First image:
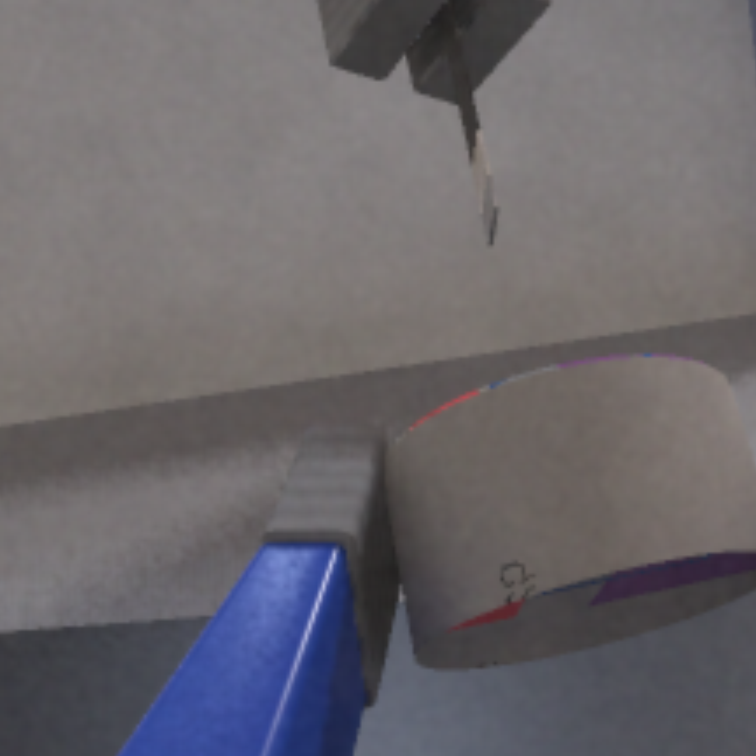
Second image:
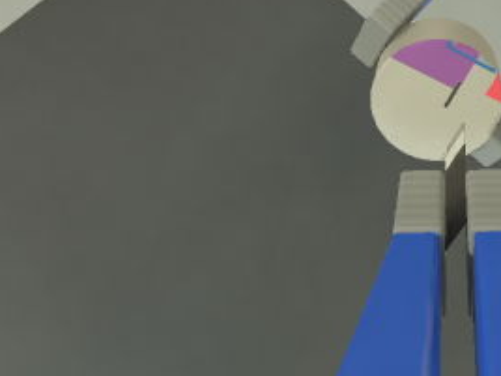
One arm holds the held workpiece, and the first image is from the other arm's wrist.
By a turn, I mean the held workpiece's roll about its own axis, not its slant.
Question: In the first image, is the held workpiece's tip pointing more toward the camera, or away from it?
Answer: Toward
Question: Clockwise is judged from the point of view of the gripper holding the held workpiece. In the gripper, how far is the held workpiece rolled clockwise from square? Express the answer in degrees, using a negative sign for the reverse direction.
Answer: 30
